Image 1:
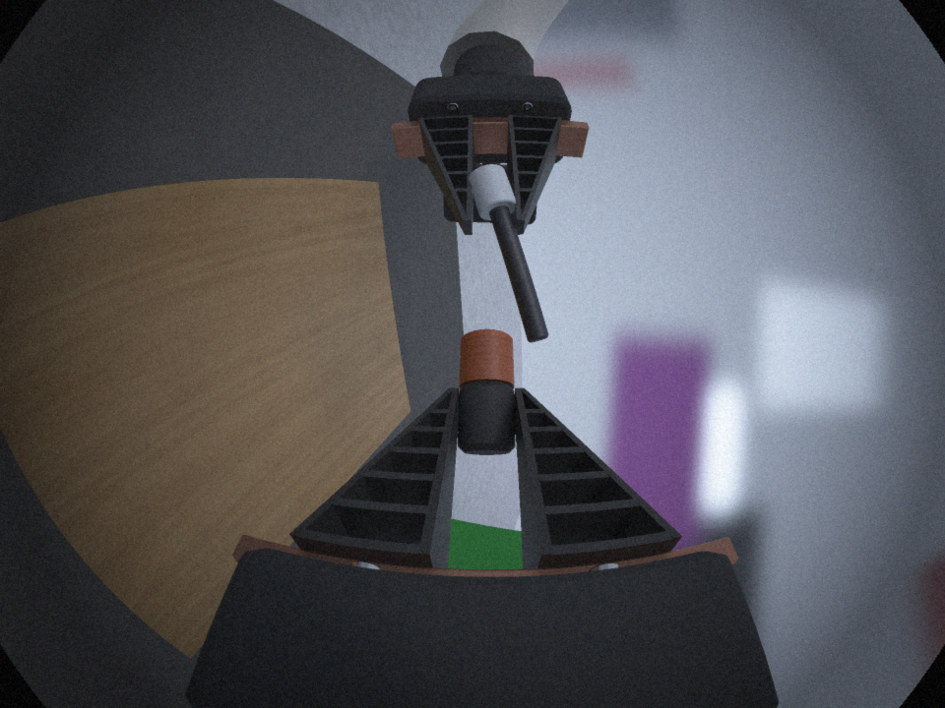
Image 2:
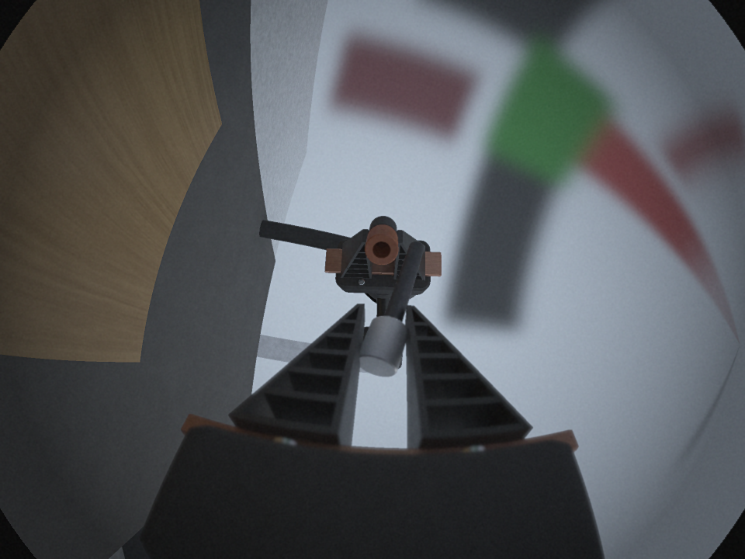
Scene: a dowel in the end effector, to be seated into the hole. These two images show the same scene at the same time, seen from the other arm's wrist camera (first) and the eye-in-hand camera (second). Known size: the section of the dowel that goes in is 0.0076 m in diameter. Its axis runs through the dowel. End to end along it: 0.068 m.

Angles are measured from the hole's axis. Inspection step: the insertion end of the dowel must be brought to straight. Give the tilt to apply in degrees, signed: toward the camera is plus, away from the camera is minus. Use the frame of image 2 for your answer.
-15.3°

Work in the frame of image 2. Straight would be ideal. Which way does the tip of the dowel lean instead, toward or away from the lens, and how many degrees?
Toward the lens, 15.3°

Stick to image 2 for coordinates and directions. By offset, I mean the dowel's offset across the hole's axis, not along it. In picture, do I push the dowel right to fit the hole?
No

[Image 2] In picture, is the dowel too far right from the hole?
Yes

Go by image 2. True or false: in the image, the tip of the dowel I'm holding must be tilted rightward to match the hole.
False
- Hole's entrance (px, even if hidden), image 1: (486, 340)
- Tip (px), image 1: (538, 340)
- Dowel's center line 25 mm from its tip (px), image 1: (518, 271)
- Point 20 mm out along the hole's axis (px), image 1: (486, 288)
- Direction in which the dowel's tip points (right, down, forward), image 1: [0.25, 0.96, -0.10]
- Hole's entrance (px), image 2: (381, 250)
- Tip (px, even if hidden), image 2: (416, 246)
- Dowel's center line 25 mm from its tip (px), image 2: (405, 281)
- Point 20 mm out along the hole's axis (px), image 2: (380, 267)
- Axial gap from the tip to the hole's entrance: 1 mm
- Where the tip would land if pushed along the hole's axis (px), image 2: (416, 245)
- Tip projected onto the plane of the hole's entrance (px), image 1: (539, 343)
